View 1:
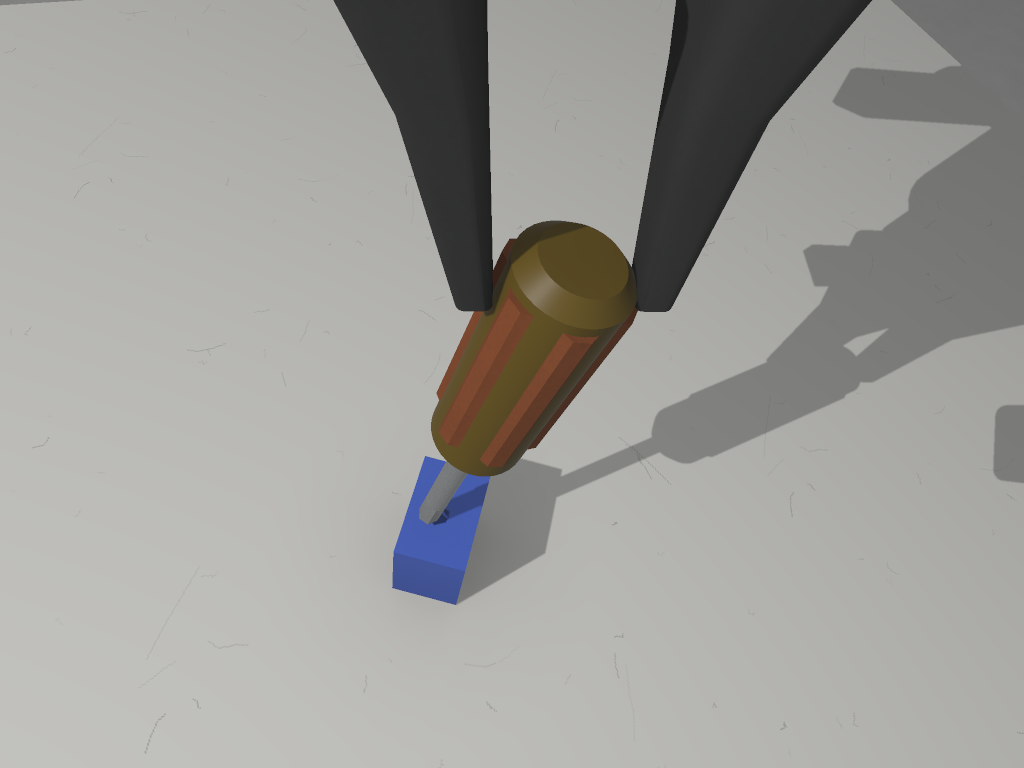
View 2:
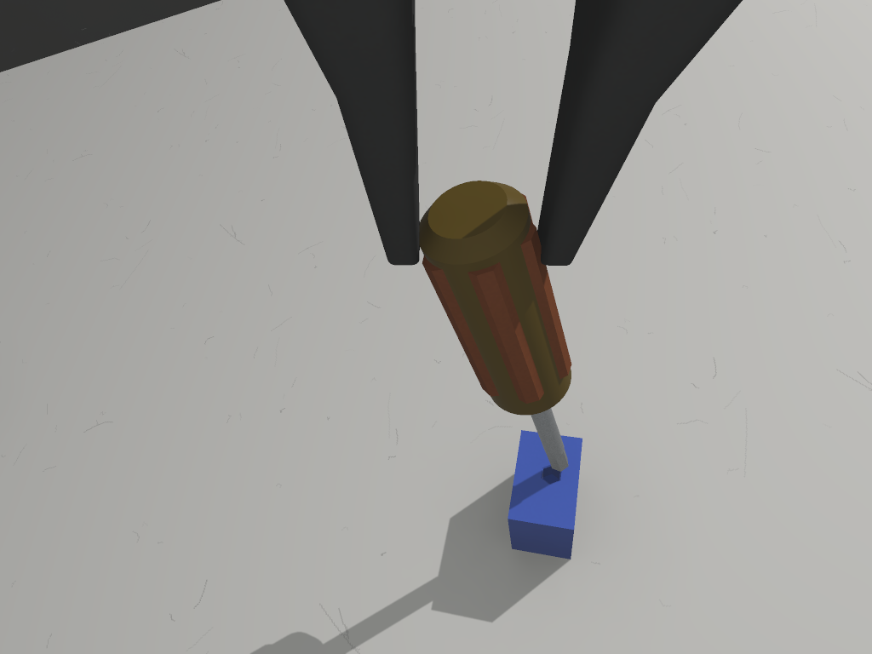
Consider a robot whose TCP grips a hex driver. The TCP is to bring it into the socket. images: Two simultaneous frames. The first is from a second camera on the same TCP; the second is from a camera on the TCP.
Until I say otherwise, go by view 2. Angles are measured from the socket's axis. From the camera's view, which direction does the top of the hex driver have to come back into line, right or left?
Right

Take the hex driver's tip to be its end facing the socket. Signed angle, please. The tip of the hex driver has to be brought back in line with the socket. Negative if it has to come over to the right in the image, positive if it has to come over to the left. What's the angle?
9.9°

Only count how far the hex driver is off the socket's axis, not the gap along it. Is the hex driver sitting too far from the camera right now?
Yes

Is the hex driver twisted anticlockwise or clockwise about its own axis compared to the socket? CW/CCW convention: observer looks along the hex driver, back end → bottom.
anticlockwise

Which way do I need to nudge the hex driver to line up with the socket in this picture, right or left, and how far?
Left, 2.4 mm

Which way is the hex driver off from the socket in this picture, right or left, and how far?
Right, 2.4 mm

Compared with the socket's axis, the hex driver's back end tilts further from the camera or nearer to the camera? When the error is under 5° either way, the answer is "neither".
neither

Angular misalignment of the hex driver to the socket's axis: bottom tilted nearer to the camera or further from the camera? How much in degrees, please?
nearer, 0.3°

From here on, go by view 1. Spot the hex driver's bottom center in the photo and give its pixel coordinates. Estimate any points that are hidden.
(428, 514)

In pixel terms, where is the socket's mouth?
(438, 513)

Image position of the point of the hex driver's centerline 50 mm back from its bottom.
(482, 426)

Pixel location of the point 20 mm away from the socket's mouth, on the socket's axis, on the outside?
(443, 480)

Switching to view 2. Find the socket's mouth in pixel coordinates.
(551, 474)

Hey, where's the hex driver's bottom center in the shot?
(559, 463)

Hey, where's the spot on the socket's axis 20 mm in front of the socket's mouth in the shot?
(551, 444)

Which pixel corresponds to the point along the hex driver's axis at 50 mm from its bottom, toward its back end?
(526, 373)

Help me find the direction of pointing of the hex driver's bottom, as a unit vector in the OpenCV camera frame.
[0.30, 0.59, 0.75]

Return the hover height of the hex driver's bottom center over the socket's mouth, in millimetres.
3.2 mm

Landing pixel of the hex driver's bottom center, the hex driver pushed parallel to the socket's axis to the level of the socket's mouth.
(559, 468)

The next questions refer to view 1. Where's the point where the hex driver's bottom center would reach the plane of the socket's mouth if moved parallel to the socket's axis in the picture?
(427, 519)

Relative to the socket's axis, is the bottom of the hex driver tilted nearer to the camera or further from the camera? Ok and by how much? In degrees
further, 1.0°

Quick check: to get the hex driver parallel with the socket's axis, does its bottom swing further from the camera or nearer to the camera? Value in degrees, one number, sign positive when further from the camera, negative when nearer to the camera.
-1.0
